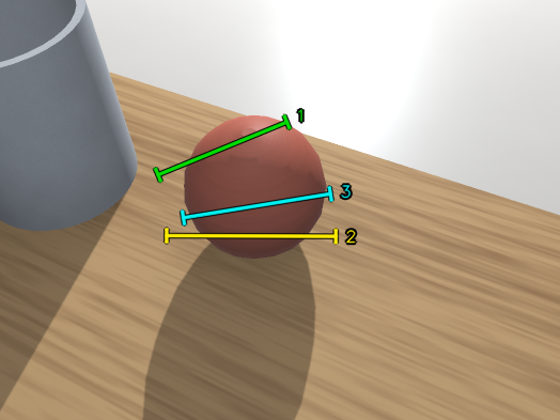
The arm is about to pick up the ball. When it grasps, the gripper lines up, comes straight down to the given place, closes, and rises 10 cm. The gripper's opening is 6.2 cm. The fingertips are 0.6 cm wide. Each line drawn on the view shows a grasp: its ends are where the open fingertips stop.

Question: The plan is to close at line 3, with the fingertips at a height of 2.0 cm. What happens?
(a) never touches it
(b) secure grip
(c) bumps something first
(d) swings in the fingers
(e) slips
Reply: b
